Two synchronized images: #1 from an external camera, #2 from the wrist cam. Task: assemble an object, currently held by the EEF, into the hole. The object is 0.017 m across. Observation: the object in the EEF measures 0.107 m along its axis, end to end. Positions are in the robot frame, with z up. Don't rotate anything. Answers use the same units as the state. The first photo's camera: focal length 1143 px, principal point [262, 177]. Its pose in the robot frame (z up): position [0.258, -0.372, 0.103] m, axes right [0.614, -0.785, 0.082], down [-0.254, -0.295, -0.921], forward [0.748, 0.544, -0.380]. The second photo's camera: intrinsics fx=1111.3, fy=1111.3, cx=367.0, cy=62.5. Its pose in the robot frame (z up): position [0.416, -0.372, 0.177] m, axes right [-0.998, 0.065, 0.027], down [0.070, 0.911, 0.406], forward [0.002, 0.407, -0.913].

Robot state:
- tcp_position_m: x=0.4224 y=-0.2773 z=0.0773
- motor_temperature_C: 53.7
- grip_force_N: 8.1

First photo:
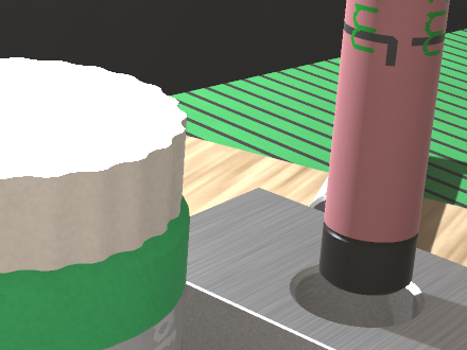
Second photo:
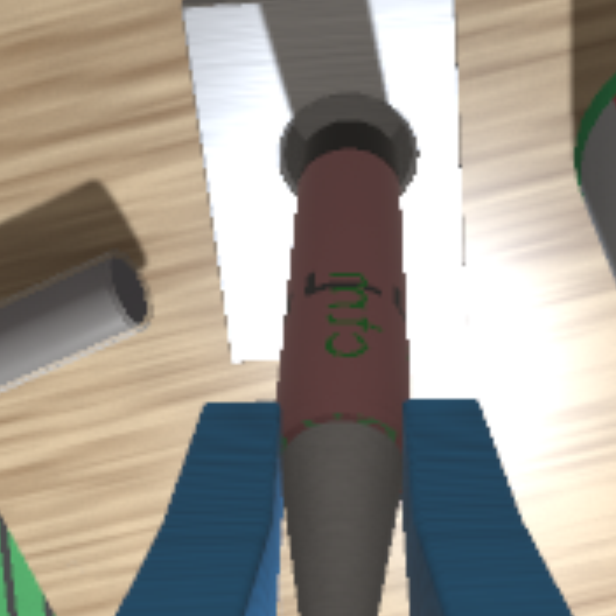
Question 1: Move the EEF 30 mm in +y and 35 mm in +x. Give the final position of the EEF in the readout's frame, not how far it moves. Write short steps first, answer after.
Now at x=0.4224 y=-0.2773 z=0.0773
Move by x=0.0350 y=0.0300 z=0.0000
x: 0.4224 + 0.0350 = 0.4574
y: -0.2773 + 0.0300 = -0.2473
z: 0.0773 + 0.0000 = 0.0773
=> x=0.4574 y=-0.2473 z=0.0773
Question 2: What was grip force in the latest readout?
8.1 N
